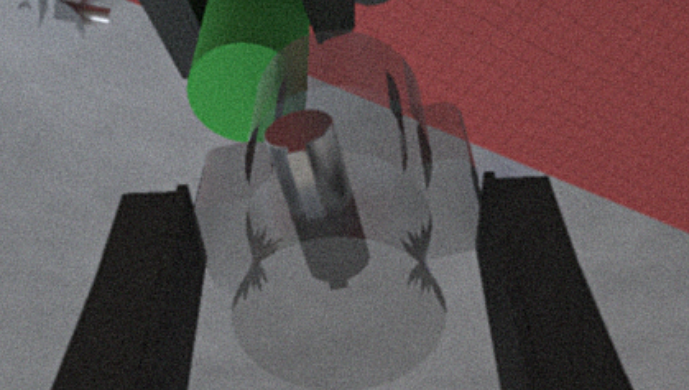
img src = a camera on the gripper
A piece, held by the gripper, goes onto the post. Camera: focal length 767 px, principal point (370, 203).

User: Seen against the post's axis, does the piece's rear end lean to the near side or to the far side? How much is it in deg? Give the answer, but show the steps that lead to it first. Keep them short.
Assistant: Leading end at (338, 106)
30 mm back along its center line: (339, 233)
If it were straight, that would be at (340, 251)
The difference has a component of 17.2 px to the near side
At about 6.08 px/mm, that's 17.2 / 6.08 = 2.8 mm
Its rear end leans asin(2.8 / 30) = 5° that way, so its leading end points to the far side
So: 5° to the near side
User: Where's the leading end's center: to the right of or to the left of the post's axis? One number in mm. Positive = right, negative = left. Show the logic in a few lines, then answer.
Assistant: Leading end at (338, 106), post at (247, 95)
Gap along the axis ≈ 4.4 mm
Pushed straight on, it lands at (338, 90)
Its miss has a component of 90.9 px right
Scale that way ≈ 6.6 px/mm
Offset = 90.9 / 6.6 = 13.8 mm
So: 13.8
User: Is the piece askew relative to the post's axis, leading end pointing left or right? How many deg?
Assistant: 1° right
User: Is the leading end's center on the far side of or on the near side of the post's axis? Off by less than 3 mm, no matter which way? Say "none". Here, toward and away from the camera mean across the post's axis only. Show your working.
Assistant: Leading end at (338, 106), post at (247, 95)
Gap along the axis ≈ 4.4 mm
Pushed straight on, it lands at (338, 90)
Its miss has a component of 13.1 px to the near side
Scale that way ≈ 5.51 px/mm
Offset = 13.1 / 5.51 = 2.4 mm
So: none
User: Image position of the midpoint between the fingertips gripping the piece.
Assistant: (338, 215)
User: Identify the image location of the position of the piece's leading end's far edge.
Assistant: (331, 174)
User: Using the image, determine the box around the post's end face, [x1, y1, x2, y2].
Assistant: [186, 43, 306, 142]
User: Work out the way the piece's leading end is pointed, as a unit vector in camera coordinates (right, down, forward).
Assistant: [-0.03, -0.59, 0.80]
